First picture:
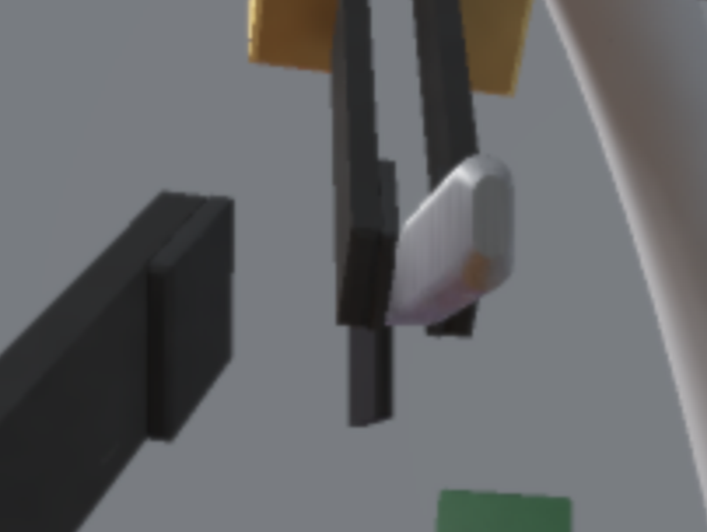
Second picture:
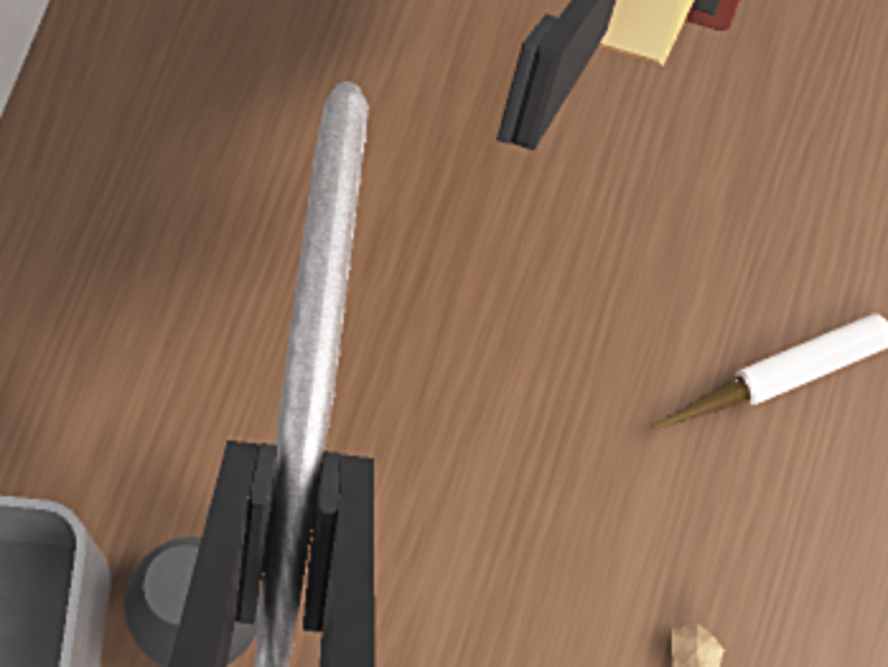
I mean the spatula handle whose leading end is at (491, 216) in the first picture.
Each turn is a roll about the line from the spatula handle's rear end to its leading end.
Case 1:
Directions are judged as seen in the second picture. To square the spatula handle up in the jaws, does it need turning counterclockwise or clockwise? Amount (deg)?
counterclockwise, 5°
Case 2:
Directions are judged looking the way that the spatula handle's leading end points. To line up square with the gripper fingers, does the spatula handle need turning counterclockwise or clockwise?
counterclockwise
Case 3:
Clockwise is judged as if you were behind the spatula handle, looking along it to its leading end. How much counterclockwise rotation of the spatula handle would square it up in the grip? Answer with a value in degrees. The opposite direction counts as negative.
5
